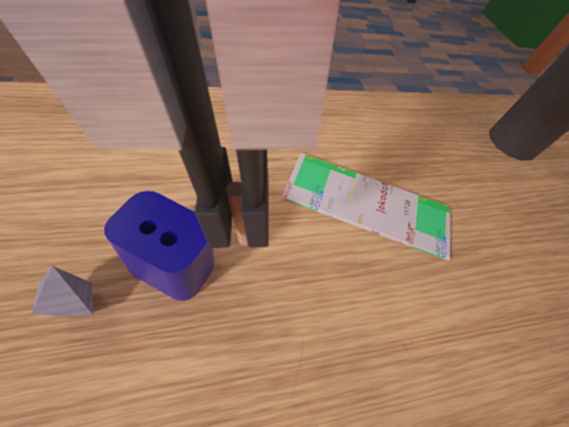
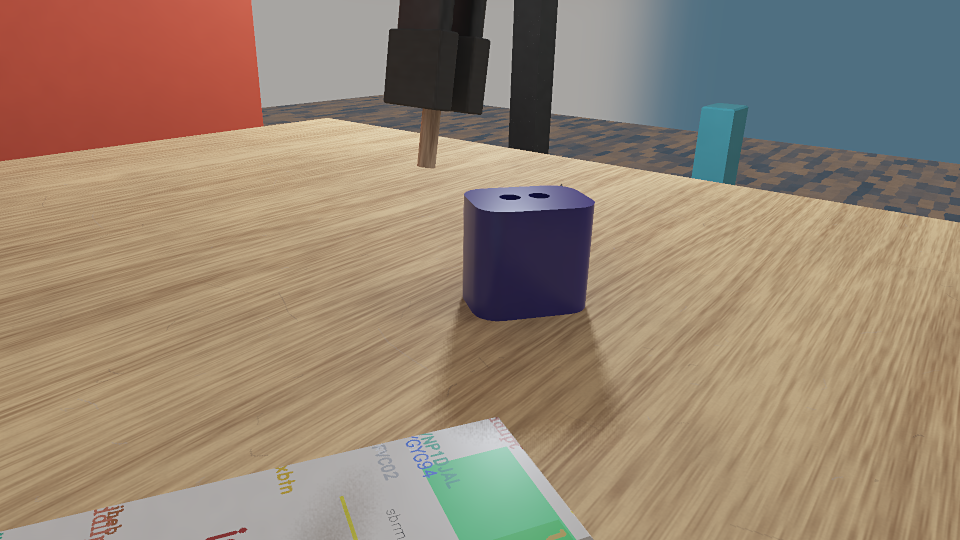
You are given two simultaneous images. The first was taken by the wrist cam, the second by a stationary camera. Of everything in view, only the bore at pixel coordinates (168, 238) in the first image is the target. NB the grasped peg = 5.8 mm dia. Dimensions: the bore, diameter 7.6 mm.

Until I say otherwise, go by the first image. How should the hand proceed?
Tilt the grasped peg's tail end 9° to the right, pivoting on its tip. Move the grasped peg 31.3 mm to the left and 11.7 mm away from the viewer. Then guide it straight in.
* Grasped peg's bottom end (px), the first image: x=245, y=239
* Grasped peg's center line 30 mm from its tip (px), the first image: x=237, y=196
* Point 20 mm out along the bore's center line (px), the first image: x=161, y=214
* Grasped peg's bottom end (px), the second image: x=426, y=166
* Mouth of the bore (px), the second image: x=510, y=197
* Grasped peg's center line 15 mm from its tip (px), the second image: x=430, y=118
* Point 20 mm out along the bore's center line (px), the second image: x=512, y=139
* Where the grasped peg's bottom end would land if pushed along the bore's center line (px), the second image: x=426, y=210
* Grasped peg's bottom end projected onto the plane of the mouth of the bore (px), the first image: x=243, y=253

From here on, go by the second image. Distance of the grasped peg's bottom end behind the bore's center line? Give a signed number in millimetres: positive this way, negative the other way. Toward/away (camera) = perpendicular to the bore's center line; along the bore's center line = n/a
-18.2

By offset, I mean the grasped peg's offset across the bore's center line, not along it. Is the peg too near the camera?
Yes

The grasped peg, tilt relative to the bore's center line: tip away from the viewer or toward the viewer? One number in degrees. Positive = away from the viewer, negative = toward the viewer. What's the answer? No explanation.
-7

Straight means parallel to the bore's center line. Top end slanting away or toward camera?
away
